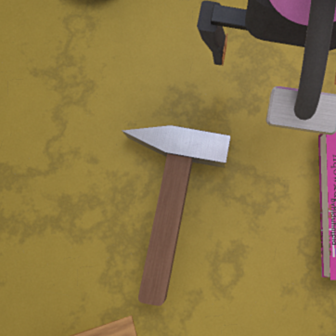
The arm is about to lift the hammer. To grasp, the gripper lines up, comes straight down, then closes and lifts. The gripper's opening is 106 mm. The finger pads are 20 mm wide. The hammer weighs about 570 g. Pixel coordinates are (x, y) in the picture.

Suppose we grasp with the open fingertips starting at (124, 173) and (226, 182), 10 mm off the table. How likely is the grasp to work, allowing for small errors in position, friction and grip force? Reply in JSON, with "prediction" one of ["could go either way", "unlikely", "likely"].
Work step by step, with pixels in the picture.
Way in: clear.
The fingers overlap it by 11 mm from their tips.
Width at the pads: 26 mm
Once gripped, the pads press on it head-on.
Weight: about 570 g
Center of mass: (184, 151), 28 mm horizontally from the middle of where it's gripped
The pads can hold that.
Answer: {"prediction": "likely"}
